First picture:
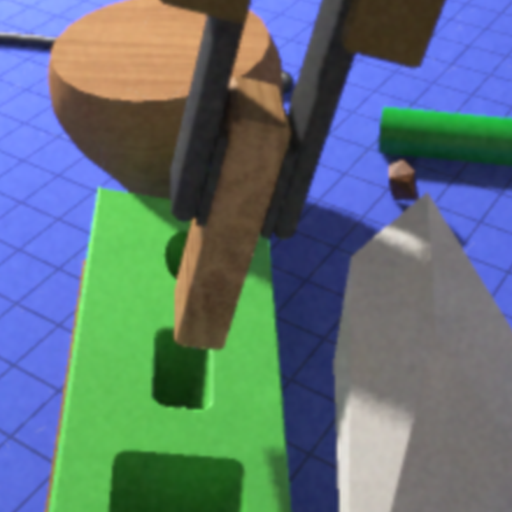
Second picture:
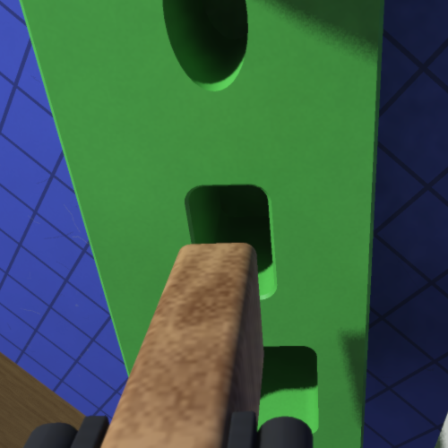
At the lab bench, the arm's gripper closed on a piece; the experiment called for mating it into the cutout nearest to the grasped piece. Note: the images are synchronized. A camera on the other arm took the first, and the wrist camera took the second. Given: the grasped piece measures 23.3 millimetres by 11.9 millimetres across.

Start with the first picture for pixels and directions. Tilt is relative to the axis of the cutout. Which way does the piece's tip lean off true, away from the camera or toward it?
Toward
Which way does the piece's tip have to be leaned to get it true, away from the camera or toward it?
Away
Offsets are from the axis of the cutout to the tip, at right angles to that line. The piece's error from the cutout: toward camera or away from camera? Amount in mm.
Away from camera, 1.2 mm.
